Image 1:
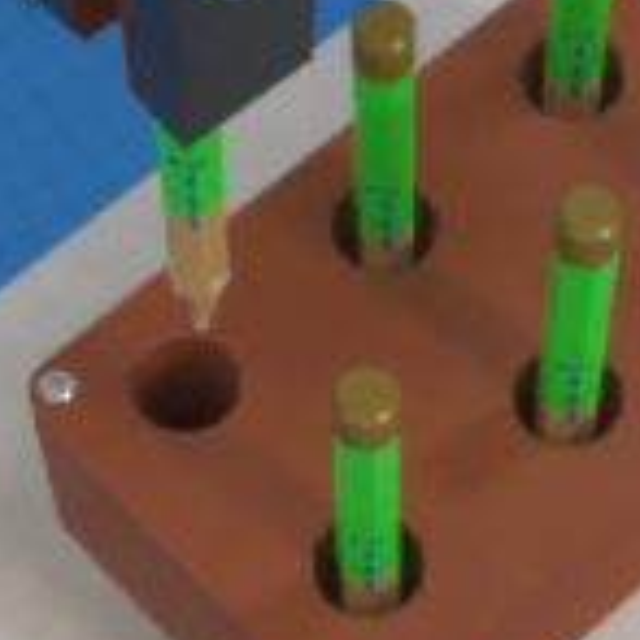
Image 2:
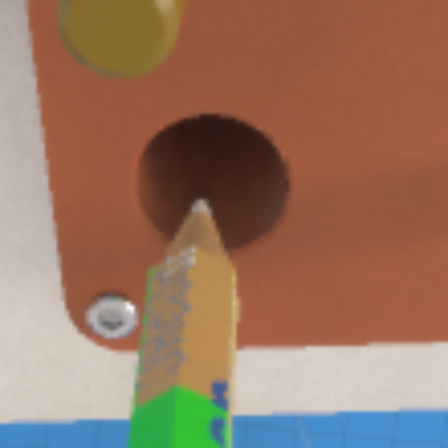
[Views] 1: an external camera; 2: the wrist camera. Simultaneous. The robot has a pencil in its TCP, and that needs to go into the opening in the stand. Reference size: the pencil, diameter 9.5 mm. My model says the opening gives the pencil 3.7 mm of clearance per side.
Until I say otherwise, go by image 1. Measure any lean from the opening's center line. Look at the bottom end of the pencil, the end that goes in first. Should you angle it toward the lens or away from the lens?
toward
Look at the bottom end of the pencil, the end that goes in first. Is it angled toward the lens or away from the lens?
away
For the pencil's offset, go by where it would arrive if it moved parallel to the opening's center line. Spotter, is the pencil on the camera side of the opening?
No
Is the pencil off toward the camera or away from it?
away
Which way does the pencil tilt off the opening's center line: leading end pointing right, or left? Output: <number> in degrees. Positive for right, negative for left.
-1.2
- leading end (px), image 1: (202, 328)
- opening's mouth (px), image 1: (186, 382)
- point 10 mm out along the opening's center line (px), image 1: (182, 353)
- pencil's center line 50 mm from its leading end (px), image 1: (191, 169)
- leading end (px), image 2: (201, 203)
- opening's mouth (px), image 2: (211, 186)
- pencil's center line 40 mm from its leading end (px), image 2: (184, 405)
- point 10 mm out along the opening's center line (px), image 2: (205, 227)
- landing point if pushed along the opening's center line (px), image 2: (209, 151)
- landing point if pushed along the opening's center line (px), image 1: (207, 366)
